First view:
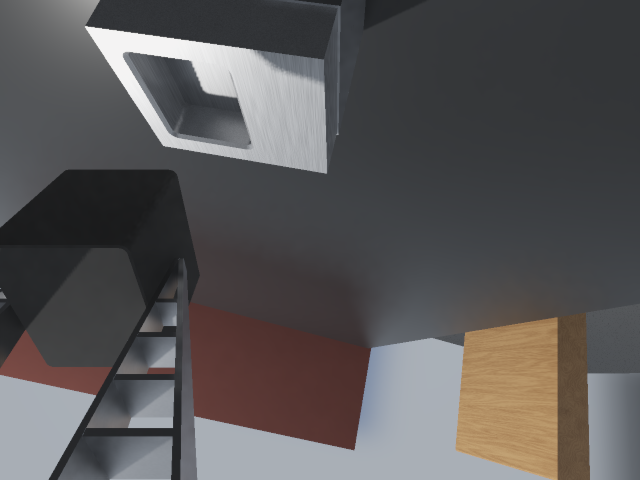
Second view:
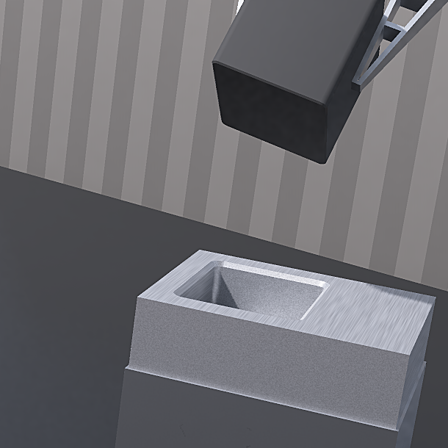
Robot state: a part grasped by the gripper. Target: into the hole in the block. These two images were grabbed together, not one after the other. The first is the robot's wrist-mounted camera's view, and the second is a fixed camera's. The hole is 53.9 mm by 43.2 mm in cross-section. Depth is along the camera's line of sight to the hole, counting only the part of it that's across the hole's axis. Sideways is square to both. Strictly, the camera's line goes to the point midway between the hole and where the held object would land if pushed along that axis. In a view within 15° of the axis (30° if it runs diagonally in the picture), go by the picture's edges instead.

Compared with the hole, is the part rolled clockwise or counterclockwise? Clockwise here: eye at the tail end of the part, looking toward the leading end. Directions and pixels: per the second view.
Counterclockwise
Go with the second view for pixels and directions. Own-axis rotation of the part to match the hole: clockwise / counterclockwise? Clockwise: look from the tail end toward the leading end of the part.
Clockwise
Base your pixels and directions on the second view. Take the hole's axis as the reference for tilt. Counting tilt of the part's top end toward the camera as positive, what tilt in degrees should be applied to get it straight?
30°
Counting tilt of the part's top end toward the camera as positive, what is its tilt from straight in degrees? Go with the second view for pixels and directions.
-30°
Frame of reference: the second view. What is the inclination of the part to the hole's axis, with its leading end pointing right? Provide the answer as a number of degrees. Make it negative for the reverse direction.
-17
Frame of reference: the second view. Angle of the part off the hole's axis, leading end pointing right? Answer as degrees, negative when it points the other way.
-17
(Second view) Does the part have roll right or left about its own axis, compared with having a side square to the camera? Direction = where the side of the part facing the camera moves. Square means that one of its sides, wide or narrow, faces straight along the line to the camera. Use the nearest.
Left
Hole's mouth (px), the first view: (195,106)
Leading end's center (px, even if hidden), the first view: (137,228)
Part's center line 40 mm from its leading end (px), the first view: (93,297)
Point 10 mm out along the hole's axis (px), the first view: (188,124)
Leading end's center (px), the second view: (270,115)
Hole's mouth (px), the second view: (254,288)
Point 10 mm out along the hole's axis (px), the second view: (258,262)
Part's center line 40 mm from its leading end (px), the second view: (318,21)
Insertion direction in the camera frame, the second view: [-0.11, 0.95, 0.28]
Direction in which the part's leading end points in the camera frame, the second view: [-0.45, 0.87, -0.20]
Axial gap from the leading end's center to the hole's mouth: 63 mm
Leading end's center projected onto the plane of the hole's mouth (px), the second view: (245,286)
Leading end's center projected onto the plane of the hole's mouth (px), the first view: (188,106)
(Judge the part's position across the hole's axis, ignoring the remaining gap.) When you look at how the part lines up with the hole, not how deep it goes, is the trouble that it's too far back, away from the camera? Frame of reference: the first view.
Yes
